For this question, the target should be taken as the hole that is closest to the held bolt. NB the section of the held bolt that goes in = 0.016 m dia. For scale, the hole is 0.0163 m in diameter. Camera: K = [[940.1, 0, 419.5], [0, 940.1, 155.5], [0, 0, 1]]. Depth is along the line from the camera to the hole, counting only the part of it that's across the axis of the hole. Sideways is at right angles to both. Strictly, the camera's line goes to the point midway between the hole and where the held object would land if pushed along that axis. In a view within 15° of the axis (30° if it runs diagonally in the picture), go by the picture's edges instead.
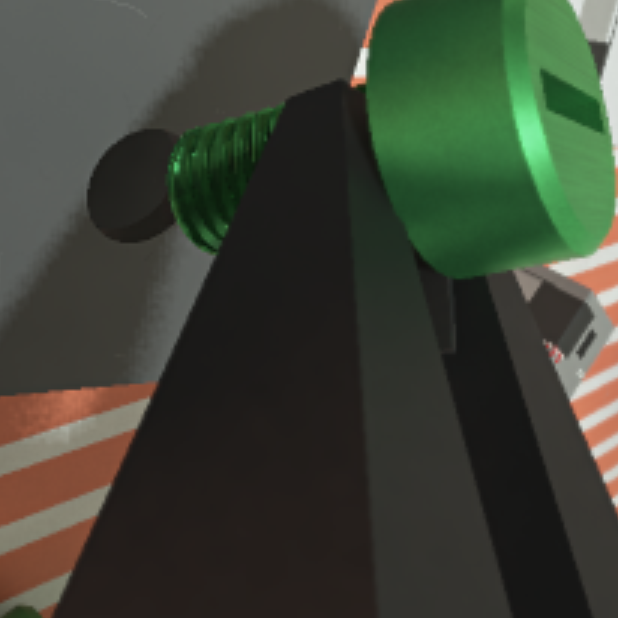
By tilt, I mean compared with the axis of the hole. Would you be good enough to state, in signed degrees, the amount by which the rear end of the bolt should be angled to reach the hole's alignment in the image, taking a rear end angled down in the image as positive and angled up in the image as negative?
+34.9°

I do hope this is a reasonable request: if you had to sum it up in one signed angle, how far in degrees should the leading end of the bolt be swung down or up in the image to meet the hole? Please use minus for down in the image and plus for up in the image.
+34.9°

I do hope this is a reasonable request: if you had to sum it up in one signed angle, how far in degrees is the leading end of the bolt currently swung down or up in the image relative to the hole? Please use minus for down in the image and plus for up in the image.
-34.9°

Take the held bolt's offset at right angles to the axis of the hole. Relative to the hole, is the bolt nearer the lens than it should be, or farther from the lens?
Nearer

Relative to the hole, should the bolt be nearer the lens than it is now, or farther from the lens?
Farther

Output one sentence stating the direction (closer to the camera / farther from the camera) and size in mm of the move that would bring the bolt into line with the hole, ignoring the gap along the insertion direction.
Move it 4.1 mm farther from the camera.

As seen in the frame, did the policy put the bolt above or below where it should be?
Above

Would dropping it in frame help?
Yes
